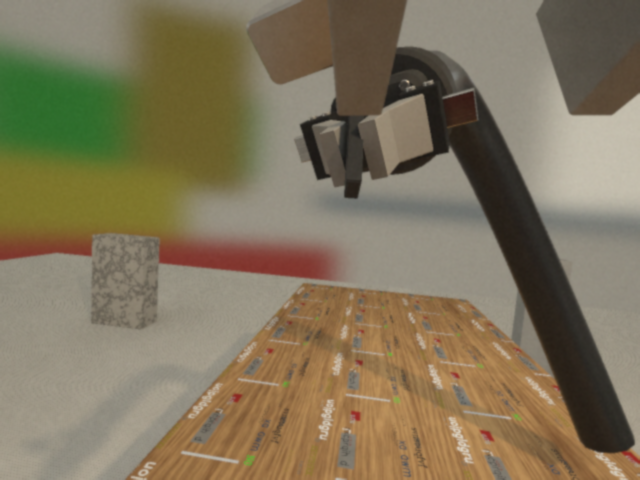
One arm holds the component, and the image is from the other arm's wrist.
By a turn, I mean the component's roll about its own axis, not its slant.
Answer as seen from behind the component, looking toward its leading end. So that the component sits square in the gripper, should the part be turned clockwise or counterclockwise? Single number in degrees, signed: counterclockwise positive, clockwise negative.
-27
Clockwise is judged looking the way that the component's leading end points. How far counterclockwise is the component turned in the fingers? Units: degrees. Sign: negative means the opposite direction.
27
